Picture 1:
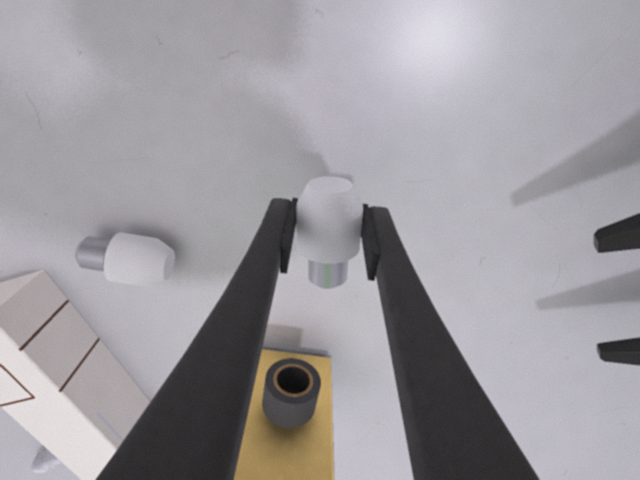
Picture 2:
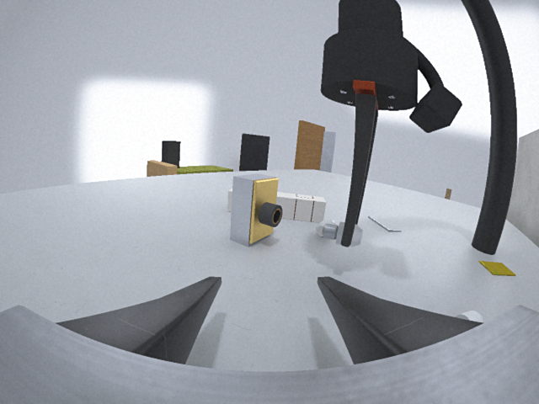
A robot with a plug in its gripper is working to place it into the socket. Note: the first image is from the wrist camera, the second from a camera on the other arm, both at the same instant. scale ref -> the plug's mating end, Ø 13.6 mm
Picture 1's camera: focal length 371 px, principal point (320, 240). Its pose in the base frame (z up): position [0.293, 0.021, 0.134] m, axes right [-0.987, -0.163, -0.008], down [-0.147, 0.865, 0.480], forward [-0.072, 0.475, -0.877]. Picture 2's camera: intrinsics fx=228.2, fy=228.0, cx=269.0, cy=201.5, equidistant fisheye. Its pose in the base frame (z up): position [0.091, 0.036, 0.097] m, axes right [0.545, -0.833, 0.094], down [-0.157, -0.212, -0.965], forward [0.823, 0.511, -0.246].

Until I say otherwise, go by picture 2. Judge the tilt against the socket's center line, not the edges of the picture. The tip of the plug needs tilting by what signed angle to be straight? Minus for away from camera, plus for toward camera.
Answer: -7.6°
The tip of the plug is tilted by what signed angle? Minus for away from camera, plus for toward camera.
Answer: +7.6°
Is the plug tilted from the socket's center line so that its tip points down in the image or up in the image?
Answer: down
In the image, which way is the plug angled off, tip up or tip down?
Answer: Tip down
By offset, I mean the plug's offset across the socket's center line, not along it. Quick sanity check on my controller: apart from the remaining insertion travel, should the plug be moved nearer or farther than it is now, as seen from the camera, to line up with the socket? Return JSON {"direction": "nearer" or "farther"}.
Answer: {"direction": "farther"}
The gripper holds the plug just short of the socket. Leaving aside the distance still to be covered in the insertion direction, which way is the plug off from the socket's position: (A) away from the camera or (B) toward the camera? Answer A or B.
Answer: B
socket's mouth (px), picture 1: (293, 379)
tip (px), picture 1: (327, 280)
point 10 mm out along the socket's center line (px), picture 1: (296, 362)
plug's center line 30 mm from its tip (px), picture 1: (329, 201)
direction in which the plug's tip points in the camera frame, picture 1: [-0.01, 0.86, 0.51]
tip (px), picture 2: (323, 230)
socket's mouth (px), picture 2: (276, 216)
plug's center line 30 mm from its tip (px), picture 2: (355, 236)
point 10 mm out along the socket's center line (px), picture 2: (285, 218)
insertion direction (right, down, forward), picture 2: [-0.83, -0.21, 0.51]
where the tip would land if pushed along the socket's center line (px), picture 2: (274, 216)
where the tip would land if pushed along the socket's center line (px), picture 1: (305, 383)
